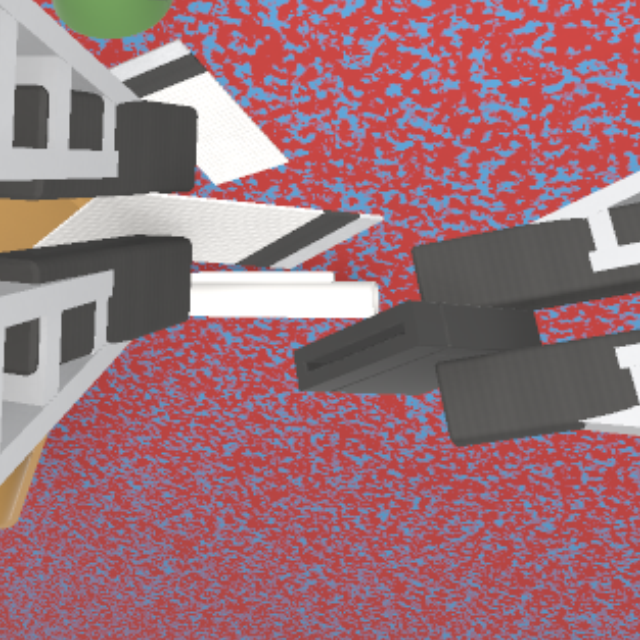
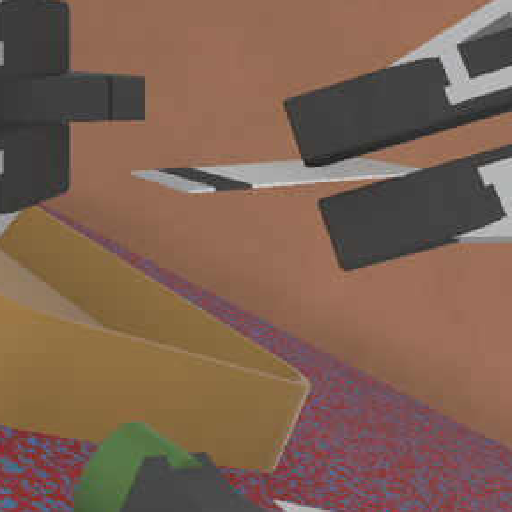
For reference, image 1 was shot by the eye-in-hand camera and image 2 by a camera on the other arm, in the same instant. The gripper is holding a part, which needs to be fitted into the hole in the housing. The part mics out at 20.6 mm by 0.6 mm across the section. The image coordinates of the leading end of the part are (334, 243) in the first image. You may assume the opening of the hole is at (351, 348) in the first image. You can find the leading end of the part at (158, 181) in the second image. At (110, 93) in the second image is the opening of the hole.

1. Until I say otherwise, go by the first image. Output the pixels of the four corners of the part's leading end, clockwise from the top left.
(290, 264), (381, 216), (382, 220), (291, 268)
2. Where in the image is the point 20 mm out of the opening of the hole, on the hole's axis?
(233, 341)
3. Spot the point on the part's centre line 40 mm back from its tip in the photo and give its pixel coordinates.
(76, 221)
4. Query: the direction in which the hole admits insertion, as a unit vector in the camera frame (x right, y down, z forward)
[0.87, 0.13, 0.47]
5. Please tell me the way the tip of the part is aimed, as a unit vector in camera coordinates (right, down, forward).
[0.87, 0.11, 0.49]
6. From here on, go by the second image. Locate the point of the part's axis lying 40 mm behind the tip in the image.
(384, 164)
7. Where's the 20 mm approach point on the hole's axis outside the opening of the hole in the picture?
(226, 91)
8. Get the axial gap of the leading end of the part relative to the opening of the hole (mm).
5.3 mm
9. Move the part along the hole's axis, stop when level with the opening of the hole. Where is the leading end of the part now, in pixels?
(125, 183)
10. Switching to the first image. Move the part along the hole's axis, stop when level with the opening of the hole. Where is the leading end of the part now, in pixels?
(363, 247)
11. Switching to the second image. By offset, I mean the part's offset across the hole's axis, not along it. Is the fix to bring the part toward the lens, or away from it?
Away from the lens, 4.7 mm.
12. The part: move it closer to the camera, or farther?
Farther
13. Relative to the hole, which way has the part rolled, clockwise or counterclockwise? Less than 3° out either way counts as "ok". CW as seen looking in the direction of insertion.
ok
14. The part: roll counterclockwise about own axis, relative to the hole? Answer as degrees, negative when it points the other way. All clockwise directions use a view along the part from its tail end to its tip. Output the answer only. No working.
0
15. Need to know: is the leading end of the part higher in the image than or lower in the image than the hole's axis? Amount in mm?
lower, 13.6 mm
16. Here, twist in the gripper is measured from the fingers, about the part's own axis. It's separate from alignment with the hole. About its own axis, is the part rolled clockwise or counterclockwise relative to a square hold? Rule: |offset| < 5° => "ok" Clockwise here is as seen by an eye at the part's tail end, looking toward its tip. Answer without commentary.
counterclockwise
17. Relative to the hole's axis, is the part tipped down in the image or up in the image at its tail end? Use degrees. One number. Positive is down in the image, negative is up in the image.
-1
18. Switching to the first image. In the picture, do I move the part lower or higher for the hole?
Move it lower in the picture.
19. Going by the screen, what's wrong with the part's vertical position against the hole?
It's high
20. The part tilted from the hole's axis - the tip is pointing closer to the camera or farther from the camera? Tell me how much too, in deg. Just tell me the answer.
farther, 1°
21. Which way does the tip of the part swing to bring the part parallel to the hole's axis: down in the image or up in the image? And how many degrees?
down, 1°
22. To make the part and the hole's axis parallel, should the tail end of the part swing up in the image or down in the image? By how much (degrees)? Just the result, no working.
up, 1°
